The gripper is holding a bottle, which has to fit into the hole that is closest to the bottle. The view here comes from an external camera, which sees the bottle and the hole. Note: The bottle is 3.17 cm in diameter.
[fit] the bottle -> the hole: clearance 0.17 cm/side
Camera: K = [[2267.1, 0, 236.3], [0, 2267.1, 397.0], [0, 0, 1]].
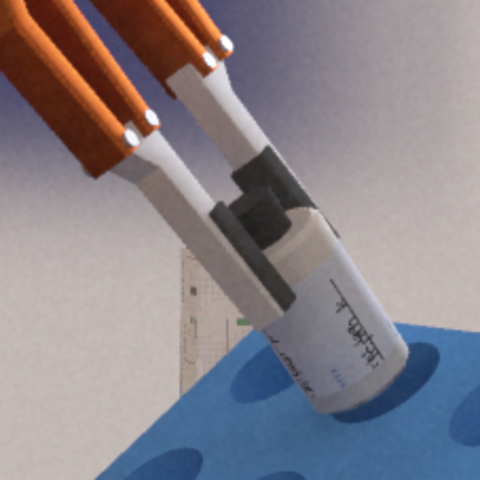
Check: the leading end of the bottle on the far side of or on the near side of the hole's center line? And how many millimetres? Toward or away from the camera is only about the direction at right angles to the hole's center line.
2 mm to the far side

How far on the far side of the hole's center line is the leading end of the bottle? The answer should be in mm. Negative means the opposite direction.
2

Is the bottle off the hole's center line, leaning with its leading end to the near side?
yes

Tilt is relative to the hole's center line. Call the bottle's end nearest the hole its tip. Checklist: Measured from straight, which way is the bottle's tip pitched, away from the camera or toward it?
The tip is pitched 3° toward the camera.
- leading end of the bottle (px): (363, 382)
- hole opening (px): (384, 382)
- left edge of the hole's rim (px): (332, 416)
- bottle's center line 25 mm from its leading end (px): (317, 313)
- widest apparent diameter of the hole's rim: 124 px
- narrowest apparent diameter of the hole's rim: 54 px
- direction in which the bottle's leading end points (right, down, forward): [0.53, 0.77, 0.35]
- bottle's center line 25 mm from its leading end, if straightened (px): (319, 314)
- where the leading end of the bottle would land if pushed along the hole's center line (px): (368, 389)
